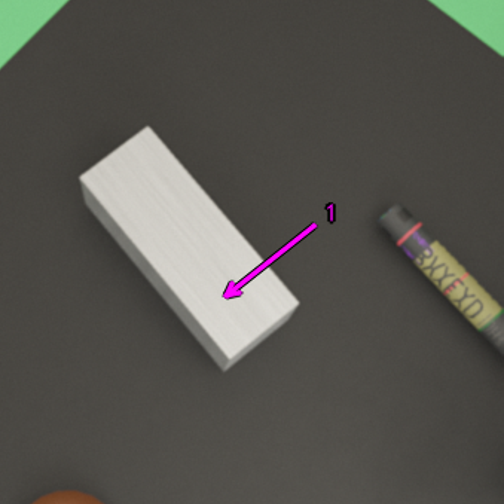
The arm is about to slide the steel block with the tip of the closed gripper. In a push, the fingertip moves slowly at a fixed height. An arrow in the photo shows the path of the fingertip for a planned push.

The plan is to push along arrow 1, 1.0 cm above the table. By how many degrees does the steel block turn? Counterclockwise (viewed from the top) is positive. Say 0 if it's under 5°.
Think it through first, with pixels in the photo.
The push goes from (314, 225) to (226, 295).
In the photo, it goes mostly left.
The center of mass is at (186, 250). Projected to the push's height, it's at (185, 256).
The push's line passes below the center of mass.
Pushing left, below the center of mass, turns it clockwise.
Answer: -20
